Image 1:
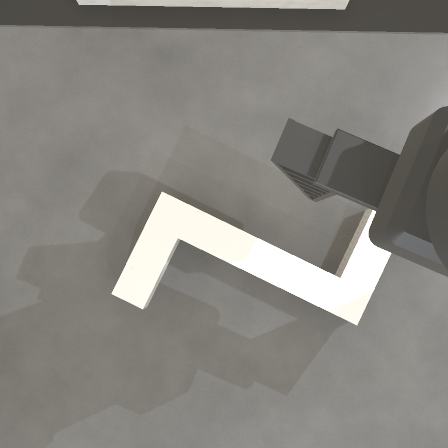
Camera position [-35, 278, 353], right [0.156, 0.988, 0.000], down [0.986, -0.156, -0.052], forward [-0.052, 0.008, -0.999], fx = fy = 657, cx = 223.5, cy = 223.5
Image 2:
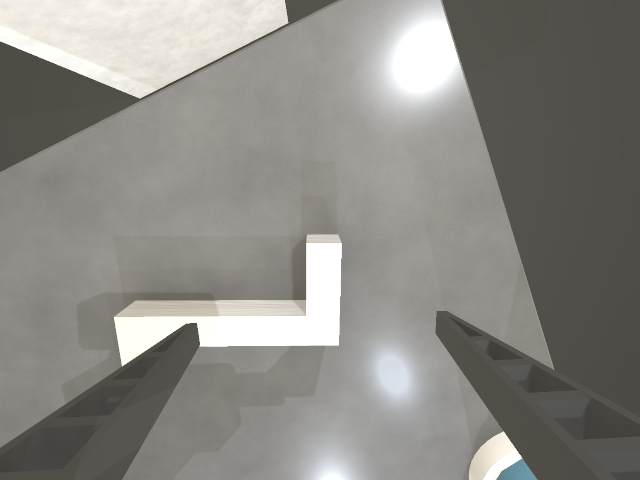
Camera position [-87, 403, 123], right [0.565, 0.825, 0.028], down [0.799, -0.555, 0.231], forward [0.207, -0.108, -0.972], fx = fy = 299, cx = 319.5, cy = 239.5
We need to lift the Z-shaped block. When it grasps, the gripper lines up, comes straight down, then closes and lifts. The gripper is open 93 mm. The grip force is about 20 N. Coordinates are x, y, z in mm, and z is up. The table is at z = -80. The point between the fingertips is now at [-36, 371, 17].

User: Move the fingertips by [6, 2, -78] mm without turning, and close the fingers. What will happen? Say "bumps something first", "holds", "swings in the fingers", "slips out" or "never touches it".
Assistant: holds
